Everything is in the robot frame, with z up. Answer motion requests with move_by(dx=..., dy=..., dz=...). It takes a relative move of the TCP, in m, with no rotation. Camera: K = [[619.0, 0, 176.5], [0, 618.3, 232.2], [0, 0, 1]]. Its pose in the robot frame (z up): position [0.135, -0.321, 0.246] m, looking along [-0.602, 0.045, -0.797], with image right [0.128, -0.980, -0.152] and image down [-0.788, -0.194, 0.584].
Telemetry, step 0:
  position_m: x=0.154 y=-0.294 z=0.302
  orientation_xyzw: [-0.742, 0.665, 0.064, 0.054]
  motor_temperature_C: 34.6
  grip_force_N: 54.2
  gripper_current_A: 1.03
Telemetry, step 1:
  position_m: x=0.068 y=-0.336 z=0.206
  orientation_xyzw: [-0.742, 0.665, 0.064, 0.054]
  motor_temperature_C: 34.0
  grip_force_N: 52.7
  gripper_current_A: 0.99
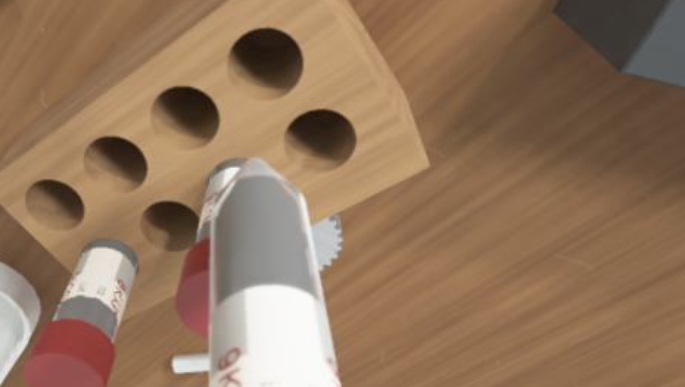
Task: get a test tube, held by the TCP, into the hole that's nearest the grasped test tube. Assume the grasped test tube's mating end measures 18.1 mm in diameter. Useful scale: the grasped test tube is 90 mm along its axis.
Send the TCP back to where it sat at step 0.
move_by(dx=0.086, dy=0.042, dz=0.096)
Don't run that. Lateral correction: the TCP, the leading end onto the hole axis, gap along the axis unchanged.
move_by(dx=0.008, dy=0.001, dz=0.000)
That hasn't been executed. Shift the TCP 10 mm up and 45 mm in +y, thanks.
move_by(dx=0.000, dy=0.045, dz=0.010)
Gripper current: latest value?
0.99 A
